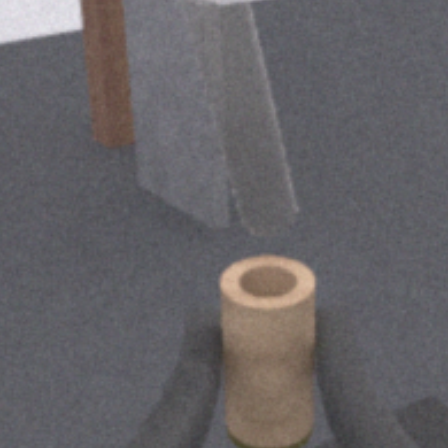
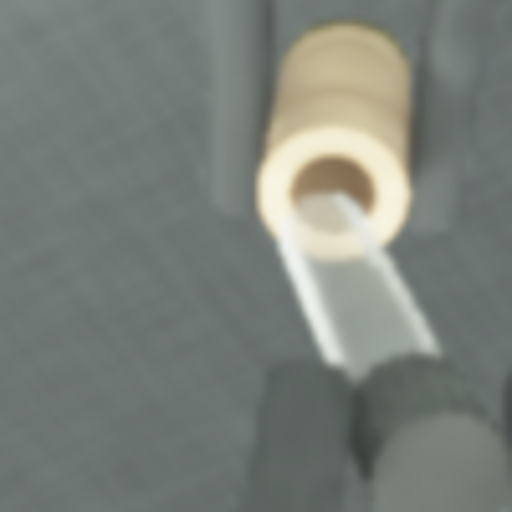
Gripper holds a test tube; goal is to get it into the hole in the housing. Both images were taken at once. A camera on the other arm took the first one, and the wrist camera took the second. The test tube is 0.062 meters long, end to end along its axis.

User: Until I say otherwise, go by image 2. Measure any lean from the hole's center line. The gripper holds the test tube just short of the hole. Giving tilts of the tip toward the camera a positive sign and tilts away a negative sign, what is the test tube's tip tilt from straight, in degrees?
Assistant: -11°
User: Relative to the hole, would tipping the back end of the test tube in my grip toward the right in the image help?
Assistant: No
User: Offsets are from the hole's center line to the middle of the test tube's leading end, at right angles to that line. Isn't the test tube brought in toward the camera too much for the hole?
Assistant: Yes
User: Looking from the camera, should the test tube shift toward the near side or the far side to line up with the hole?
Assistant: Far side
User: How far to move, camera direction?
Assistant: 2 mm away from the camera.
